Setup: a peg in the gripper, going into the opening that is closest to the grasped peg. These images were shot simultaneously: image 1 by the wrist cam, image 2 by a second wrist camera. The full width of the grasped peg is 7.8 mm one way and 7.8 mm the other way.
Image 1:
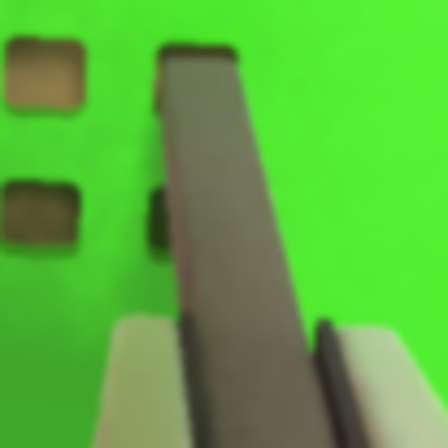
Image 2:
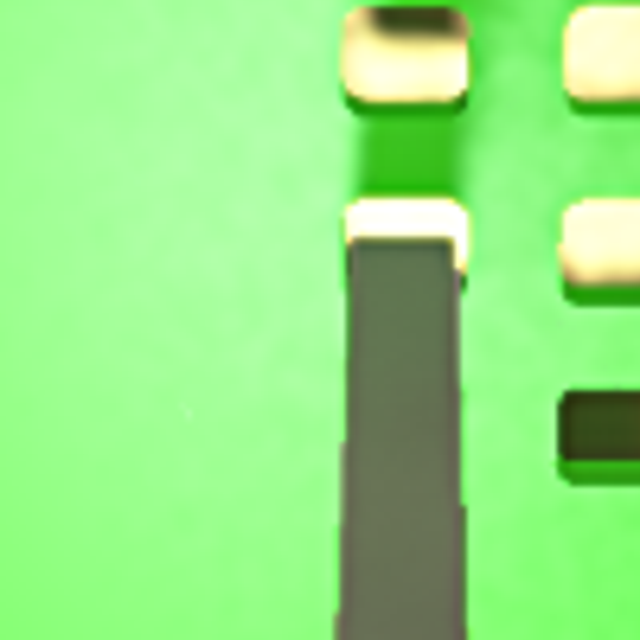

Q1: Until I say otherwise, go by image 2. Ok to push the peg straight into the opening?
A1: Yes. It's lined up and straight, so guide it straight in.
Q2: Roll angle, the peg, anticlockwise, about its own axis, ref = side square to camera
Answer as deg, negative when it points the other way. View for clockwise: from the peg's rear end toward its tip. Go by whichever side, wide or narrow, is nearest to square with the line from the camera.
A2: 0.0
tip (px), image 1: x=199, y=95
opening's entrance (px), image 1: x=196, y=83
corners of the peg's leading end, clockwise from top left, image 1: x=162, y=57, x=240, y=60, x=235, y=133, x=158, y=130
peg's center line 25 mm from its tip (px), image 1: x=218, y=204
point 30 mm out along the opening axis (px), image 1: x=218, y=213
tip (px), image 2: x=403, y=280
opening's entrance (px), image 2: x=405, y=255
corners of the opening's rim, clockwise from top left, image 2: x=343, y=202, x=467, y=202, x=465, y=307, x=343, y=307
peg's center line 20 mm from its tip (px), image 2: x=402, y=453
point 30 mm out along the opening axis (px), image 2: x=404, y=518
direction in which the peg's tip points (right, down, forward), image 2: [-0.02, -0.39, 0.92]
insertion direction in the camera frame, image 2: [-0.02, -0.38, 0.92]
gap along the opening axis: 3 mm
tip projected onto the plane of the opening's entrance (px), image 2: x=403, y=255
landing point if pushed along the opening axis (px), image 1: x=197, y=83
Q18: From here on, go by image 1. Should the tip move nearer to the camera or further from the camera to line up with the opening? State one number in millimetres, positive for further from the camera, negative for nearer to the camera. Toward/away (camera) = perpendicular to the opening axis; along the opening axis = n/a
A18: 0
